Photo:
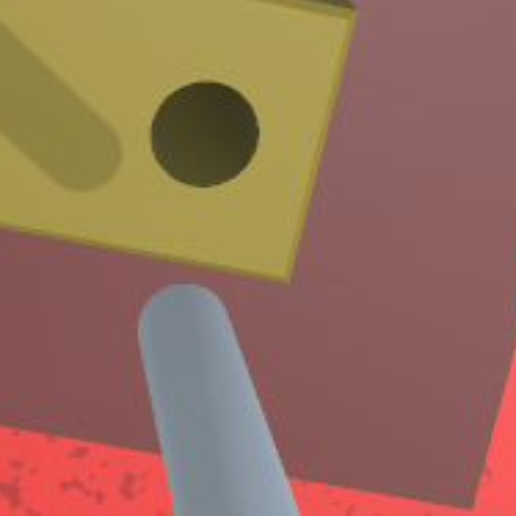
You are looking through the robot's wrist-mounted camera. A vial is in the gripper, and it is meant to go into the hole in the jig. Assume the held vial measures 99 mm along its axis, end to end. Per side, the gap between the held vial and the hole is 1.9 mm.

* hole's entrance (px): x=204, y=134
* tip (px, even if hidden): x=182, y=324
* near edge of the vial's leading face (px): x=172, y=285
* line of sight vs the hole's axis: 21°
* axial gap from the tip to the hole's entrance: 30 mm

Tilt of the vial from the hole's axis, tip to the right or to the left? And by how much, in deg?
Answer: 2° left

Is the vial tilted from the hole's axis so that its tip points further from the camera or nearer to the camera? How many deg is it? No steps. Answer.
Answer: 3° further

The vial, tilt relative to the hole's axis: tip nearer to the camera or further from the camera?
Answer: further

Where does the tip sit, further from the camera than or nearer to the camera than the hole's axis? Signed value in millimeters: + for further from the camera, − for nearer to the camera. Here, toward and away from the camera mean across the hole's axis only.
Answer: 6

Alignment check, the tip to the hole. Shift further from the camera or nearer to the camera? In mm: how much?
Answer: 6 mm nearer
